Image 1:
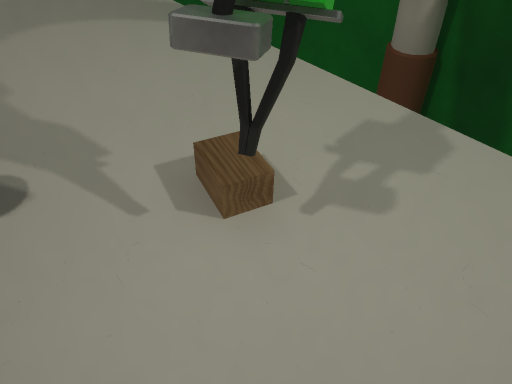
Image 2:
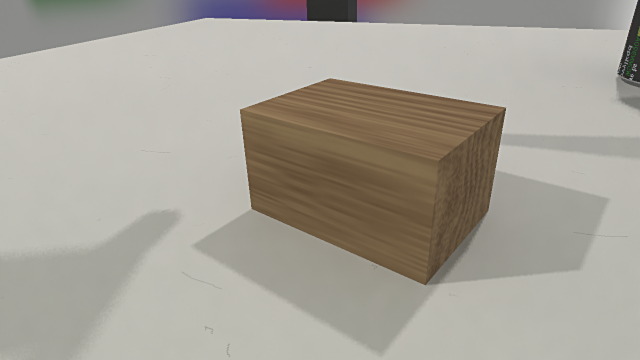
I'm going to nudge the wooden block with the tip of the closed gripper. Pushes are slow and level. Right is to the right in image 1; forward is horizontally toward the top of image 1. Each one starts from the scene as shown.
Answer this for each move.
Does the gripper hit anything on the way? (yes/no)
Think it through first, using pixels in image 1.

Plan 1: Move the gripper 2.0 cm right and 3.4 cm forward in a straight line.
Path of the gripper's tip: (246, 154) to (268, 133)
Height above the table: 9.8 cm to 9.8 cm
Nothing is in the way.
Answer: no

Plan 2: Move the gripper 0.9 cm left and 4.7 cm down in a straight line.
Path of the gripper's tip: (246, 154) to (236, 194)
Height above the table: 9.8 cm to 5.1 cm
Nothing is in the way.
Answer: no
